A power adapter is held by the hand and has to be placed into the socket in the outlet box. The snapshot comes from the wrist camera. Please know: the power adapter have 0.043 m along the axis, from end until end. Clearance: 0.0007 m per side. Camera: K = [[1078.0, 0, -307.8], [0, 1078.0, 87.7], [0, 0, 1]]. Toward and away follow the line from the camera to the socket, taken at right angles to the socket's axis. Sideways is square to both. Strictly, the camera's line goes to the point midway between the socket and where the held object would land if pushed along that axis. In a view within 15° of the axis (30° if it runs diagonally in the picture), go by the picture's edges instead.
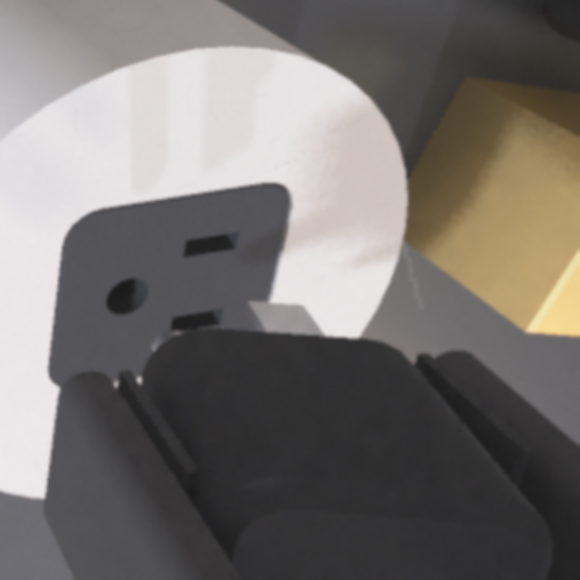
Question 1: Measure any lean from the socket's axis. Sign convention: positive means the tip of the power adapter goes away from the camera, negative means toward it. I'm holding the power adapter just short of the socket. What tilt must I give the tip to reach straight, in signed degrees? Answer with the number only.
-18.1

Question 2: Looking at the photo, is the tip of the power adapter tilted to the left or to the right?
To the right.

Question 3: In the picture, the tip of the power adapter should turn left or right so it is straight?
left

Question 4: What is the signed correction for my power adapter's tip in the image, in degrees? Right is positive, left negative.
-8.7°

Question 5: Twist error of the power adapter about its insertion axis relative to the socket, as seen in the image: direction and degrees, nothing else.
clockwise 2.8°

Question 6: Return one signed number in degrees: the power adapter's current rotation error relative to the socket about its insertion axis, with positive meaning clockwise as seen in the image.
2.8

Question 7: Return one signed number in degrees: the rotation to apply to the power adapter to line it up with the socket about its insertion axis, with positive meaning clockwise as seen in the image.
-2.8
